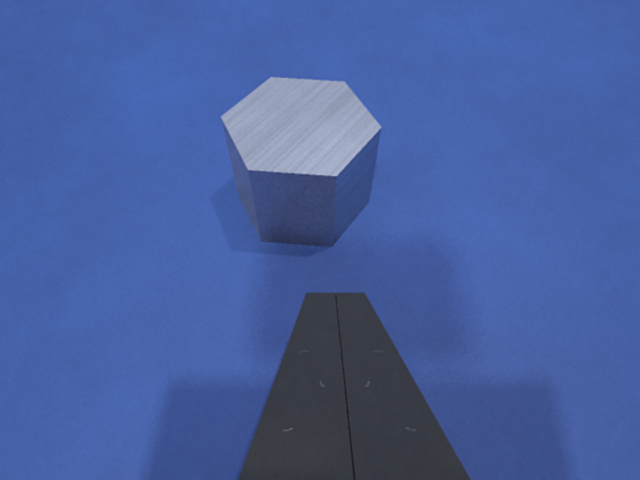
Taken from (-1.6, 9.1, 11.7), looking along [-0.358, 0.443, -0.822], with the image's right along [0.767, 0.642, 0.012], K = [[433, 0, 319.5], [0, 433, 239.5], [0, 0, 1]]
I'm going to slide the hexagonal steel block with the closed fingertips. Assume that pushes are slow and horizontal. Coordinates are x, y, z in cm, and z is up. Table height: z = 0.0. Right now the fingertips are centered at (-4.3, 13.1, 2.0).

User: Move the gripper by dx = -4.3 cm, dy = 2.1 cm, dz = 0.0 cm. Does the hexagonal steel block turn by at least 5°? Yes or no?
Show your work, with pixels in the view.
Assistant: The push goes from (335, 302) to (268, 173).
In the view, it goes mostly up.
The center of mass is at (301, 163). Projected to the push's height, it's at (301, 156).
The push's line passes left of the center of mass.
Pushing up, left of the center of mass, turns it clockwise.
Answer: Yes

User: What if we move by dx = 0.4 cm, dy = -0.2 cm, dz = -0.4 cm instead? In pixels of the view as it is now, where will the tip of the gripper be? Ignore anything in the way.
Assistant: (343, 323)

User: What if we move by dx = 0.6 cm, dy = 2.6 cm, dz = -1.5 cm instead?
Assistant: (403, 275)

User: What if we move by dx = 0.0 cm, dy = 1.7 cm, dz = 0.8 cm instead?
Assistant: (378, 241)

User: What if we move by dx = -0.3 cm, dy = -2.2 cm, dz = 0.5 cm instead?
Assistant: (262, 352)

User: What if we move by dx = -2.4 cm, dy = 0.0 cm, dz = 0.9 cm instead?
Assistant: (260, 230)
